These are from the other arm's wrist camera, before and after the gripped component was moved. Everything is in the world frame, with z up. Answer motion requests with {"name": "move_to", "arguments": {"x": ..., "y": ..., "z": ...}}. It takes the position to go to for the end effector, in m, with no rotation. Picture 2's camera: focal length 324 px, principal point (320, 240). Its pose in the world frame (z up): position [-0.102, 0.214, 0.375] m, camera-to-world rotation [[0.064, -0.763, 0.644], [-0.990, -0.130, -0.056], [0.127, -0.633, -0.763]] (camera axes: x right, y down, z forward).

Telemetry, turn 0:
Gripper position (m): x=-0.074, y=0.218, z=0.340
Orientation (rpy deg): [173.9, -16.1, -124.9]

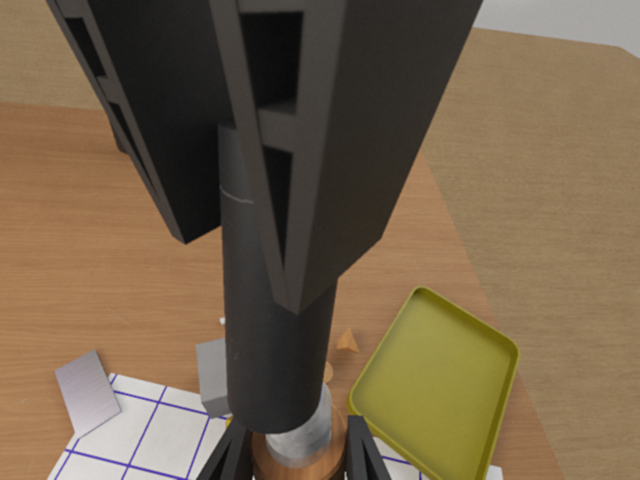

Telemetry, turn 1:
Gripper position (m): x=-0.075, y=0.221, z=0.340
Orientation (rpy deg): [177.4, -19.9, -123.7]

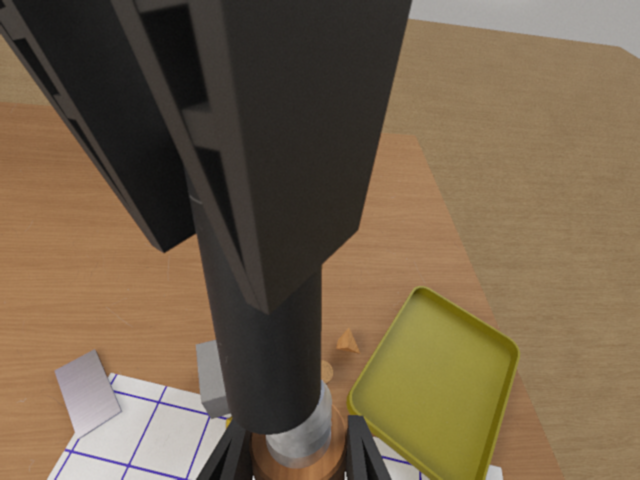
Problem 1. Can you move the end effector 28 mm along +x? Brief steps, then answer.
Now at x=-0.075, y=0.221, z=0.340
Move by x=0.028, y=0.000, z=0.000
x: -0.075 + 0.028 = -0.047
y: 0.221 + 0.000 = 0.221
z: 0.340 + 0.000 = 0.340
=> {"name": "move_to", "arguments": {"x": -0.047, "y": 0.221, "z": 0.340}}
